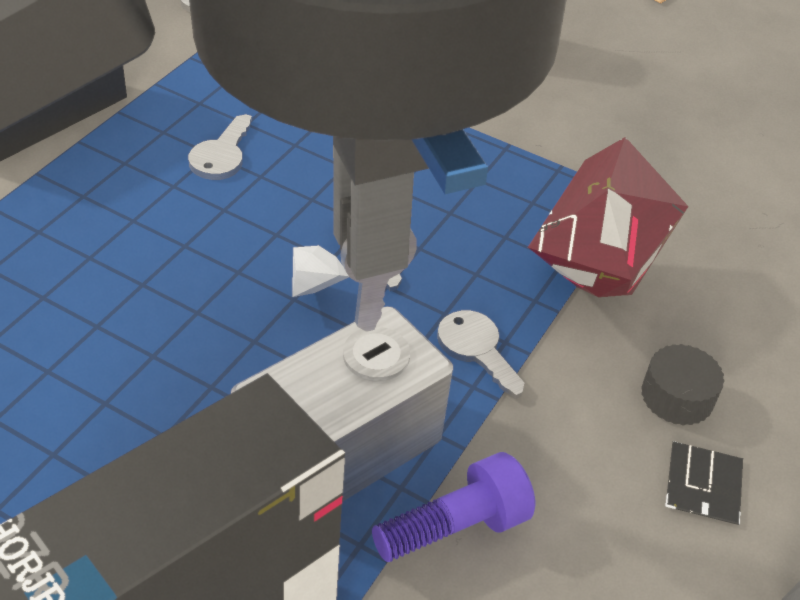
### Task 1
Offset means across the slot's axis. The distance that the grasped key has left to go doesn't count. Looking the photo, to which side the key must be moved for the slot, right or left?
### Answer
Right
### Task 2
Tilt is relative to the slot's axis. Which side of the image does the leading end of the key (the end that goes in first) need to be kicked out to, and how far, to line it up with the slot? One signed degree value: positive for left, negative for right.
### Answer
-2.0°
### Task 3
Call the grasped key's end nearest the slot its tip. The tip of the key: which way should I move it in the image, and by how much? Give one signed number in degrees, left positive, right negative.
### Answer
-2.0°
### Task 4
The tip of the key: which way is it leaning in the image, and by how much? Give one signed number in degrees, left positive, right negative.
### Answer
2.0°
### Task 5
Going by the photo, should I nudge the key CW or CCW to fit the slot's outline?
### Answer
Nudge it 17.3° CCW.
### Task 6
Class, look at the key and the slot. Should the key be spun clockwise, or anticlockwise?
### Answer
anticlockwise
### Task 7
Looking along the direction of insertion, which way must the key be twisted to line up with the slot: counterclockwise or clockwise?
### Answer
counterclockwise
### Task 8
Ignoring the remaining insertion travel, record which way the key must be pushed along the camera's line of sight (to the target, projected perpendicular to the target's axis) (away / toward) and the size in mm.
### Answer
Away, 2.2 mm
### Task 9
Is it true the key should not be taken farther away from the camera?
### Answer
No
